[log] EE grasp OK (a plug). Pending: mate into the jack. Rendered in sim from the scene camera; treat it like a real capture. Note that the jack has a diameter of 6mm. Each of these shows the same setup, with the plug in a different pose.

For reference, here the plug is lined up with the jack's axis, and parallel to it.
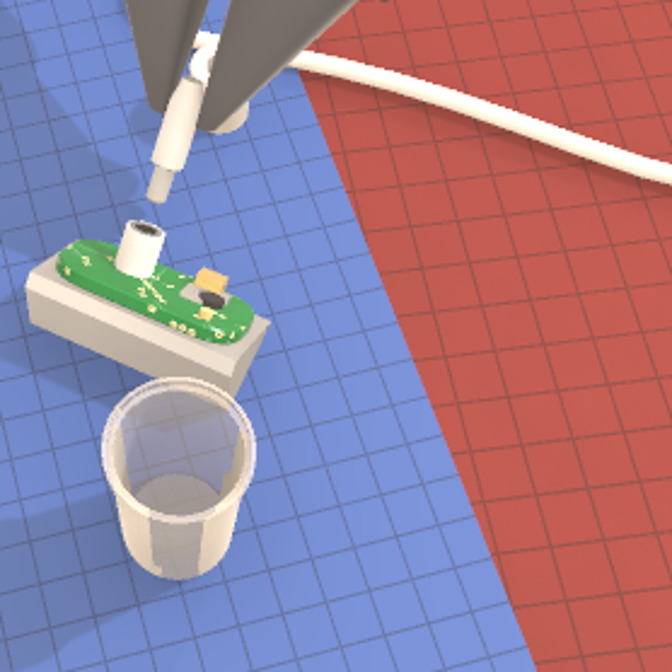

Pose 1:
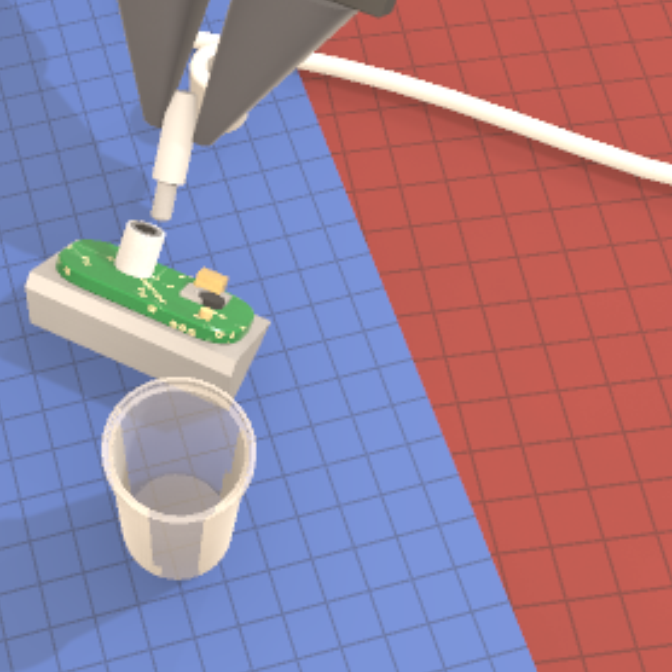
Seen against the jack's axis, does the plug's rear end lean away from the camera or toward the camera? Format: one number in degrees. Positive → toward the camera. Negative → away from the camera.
-7
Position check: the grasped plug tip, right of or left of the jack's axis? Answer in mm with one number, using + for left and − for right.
-2.8
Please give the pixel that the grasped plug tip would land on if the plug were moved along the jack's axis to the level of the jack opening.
x=155, y=233

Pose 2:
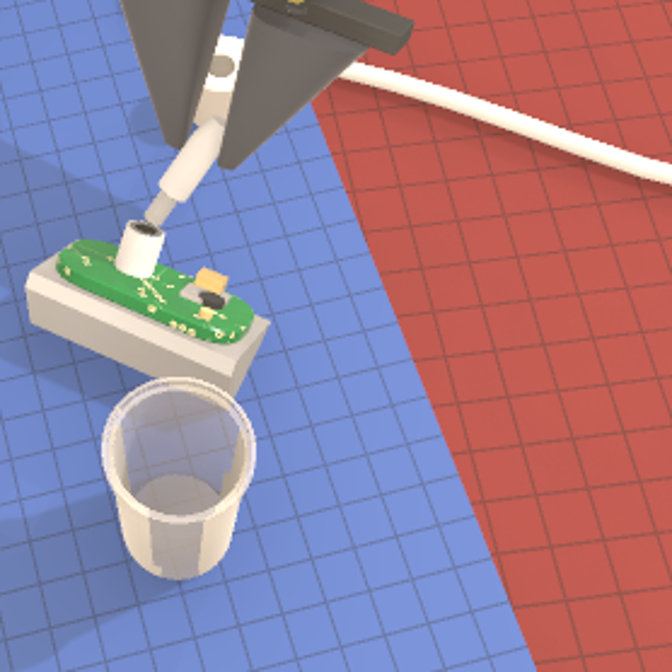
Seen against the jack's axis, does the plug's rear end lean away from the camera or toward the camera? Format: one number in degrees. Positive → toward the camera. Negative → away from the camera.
5
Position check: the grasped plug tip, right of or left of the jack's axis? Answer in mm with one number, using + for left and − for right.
-0.7
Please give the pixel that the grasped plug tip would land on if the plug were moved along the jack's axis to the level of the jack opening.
x=149, y=226
